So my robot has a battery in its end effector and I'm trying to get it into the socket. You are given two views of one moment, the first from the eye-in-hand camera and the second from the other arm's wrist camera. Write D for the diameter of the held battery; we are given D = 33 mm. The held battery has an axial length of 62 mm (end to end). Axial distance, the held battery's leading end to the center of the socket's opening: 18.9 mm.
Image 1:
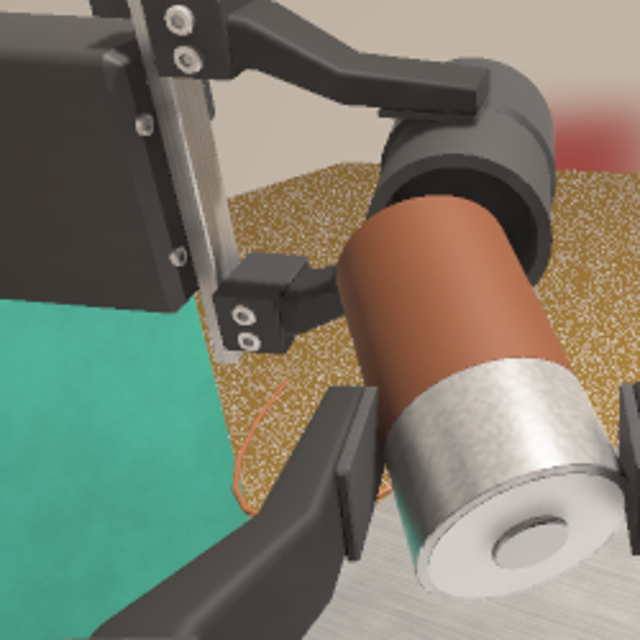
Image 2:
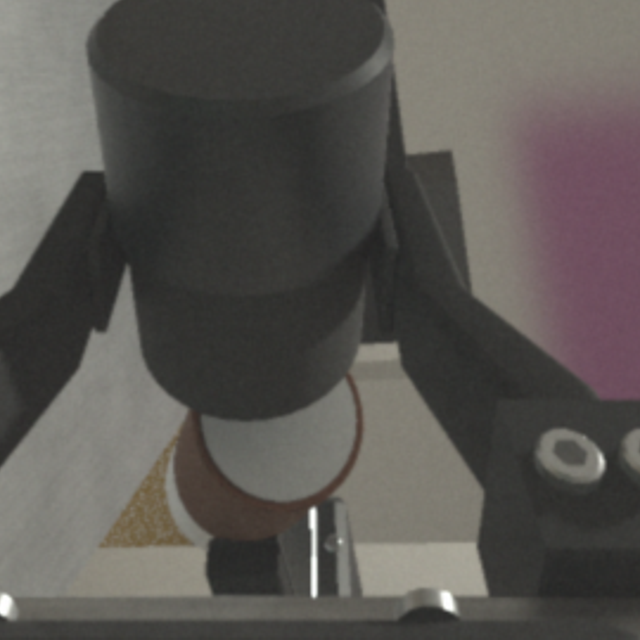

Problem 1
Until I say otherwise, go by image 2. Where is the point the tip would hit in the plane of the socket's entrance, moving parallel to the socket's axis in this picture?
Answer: (279, 344)
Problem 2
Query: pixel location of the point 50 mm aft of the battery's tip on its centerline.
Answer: (239, 470)
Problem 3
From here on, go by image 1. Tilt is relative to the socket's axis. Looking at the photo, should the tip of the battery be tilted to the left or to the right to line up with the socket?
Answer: To the right.
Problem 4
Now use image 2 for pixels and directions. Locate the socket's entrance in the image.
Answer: (250, 321)
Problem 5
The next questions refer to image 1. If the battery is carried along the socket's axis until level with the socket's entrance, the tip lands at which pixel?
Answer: (433, 218)
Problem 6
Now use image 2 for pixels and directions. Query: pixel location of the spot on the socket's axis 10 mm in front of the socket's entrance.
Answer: (252, 358)
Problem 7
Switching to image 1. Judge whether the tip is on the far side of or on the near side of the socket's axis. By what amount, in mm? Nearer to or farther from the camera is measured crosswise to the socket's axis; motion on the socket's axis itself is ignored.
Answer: near side, 4 mm
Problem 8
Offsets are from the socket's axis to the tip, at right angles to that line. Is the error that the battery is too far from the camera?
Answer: No
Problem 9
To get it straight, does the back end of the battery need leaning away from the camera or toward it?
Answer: Toward the camera
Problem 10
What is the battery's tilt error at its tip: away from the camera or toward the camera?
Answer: The tip is off by 8° toward the camera.
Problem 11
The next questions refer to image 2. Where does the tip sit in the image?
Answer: (280, 412)
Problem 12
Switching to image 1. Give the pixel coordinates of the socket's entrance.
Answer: (459, 240)
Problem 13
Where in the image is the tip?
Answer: (423, 264)
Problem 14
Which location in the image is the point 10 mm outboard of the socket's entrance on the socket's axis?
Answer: (455, 264)
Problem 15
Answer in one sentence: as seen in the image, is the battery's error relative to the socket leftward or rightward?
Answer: Its error is leftward.
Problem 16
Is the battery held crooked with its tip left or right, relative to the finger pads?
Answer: left
